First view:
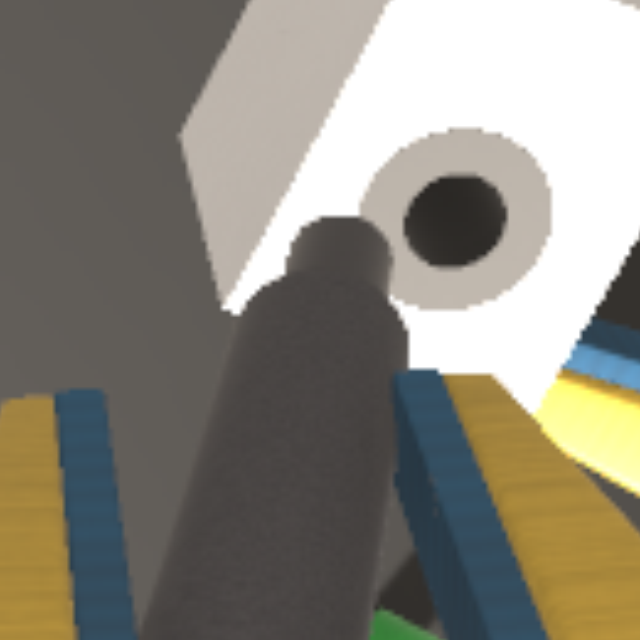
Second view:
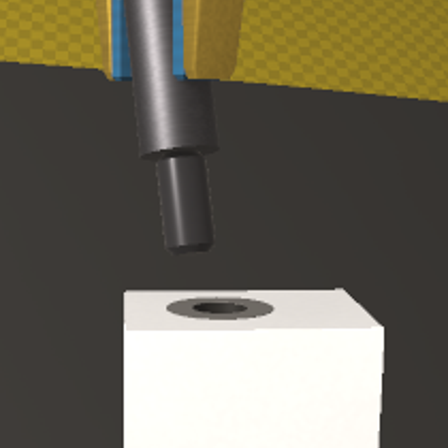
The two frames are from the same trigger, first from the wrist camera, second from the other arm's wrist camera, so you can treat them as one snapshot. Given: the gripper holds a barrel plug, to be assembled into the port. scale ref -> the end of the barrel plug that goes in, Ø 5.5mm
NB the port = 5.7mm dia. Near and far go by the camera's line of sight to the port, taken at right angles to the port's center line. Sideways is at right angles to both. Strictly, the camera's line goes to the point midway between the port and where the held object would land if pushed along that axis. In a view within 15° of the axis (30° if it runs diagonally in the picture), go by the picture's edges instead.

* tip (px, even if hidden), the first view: [341, 254]
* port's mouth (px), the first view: [455, 221]
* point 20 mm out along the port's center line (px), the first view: [539, 394]
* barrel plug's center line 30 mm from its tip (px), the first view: [274, 558]
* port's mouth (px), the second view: [220, 308]
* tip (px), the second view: [191, 253]
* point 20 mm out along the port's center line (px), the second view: [221, 111]
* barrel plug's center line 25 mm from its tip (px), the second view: [166, 29]
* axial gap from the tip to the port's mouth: 4.6 mm
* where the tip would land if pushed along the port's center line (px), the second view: [191, 295]
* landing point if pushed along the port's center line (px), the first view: [328, 218]

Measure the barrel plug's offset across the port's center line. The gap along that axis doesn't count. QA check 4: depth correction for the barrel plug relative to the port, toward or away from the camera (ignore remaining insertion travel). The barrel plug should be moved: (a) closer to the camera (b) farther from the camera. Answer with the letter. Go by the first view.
b

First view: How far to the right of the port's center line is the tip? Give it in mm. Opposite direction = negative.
-6.2

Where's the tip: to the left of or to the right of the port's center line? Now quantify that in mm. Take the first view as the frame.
left, 6.2 mm

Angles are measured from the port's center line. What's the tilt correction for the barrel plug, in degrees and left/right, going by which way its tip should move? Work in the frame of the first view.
12.8° left

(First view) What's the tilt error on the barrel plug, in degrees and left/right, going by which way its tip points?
12.8° right

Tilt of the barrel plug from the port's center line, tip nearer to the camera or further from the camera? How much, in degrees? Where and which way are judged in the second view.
nearer, 12.3°

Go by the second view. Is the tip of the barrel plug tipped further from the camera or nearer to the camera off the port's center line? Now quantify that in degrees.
nearer, 12.3°
